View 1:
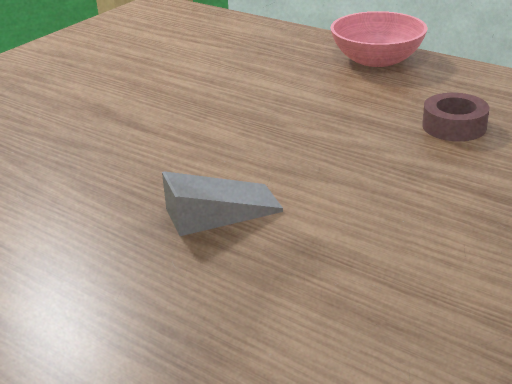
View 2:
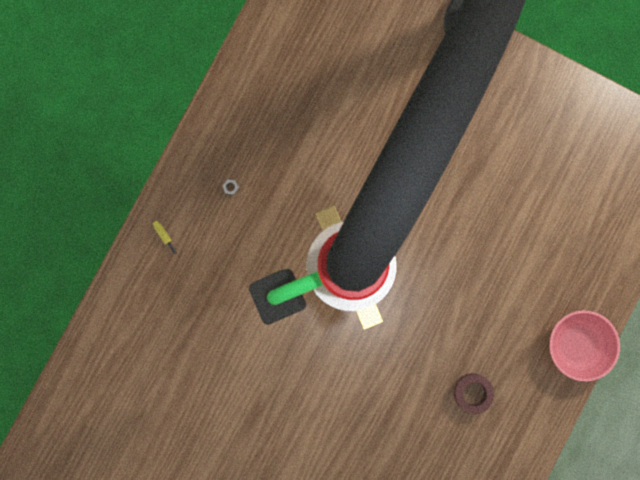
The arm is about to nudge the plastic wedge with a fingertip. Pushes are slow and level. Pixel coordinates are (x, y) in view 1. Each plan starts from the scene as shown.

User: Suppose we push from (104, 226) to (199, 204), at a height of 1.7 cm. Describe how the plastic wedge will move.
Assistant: It slides, and turns counterclockwise by about 10° (seen from above).

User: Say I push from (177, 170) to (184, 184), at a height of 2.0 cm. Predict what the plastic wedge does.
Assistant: It slides, and turns counterclockwise by about 10° (seen from above).

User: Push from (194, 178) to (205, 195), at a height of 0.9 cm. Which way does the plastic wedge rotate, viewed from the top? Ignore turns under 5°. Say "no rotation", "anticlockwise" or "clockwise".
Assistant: no rotation

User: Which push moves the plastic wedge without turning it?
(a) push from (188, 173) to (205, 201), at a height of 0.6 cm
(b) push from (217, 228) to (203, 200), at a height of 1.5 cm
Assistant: (a)

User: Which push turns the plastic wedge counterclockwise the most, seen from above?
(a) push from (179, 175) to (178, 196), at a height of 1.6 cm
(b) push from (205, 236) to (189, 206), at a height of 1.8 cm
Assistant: (a)
